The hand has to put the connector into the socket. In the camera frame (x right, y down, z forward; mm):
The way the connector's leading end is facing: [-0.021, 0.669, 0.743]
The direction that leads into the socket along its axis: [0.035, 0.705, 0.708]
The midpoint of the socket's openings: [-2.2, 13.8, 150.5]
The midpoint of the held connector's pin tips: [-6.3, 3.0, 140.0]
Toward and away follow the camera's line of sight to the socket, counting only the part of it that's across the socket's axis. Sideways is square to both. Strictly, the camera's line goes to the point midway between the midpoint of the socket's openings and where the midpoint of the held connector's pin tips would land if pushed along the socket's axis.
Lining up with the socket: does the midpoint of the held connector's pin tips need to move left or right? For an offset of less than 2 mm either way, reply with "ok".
Right
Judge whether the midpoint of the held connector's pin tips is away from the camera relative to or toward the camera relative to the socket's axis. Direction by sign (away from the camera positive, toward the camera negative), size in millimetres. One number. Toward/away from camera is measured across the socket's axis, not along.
0.5
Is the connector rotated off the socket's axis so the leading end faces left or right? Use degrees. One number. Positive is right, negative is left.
-3
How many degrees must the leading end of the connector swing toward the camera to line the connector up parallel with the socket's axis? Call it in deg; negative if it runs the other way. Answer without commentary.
3
